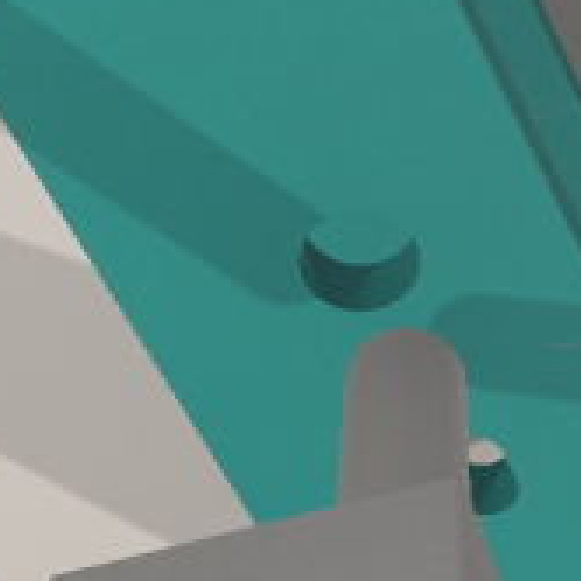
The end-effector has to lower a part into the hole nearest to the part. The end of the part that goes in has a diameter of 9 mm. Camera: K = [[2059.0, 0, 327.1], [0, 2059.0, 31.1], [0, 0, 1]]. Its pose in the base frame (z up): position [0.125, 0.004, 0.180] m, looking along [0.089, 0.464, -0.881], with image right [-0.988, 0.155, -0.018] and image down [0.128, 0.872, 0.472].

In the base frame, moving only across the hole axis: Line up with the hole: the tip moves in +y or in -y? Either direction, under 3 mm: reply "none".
-y

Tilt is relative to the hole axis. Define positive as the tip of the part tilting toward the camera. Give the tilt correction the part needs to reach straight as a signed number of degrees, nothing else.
9.4

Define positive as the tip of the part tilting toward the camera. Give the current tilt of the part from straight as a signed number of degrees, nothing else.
-9.4

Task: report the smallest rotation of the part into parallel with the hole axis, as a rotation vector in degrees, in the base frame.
[-9, 0, 0]

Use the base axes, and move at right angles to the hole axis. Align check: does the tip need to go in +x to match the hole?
yes

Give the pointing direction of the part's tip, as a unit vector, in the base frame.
[0.00, 0.16, -0.99]

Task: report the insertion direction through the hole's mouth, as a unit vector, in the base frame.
[0.00, 0.00, -1.00]

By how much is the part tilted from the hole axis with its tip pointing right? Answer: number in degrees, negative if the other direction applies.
1.4

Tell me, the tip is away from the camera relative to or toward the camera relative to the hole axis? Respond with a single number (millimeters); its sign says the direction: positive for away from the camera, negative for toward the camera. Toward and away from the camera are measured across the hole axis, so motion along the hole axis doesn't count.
5.6

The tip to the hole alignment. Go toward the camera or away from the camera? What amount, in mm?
toward, 5.6 mm

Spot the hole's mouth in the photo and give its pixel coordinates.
[360, 261]

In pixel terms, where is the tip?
[406, 381]

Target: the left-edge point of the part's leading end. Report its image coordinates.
[346, 381]

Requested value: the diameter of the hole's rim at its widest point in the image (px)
121 px

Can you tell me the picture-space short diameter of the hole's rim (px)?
100 px

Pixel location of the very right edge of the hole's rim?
[420, 261]

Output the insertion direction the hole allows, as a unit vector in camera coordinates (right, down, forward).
[0.02, -0.47, 0.88]

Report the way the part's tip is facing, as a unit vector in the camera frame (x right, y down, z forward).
[0.05, -0.32, 0.95]

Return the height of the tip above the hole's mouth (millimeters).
7.7 mm

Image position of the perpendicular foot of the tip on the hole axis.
[359, 321]
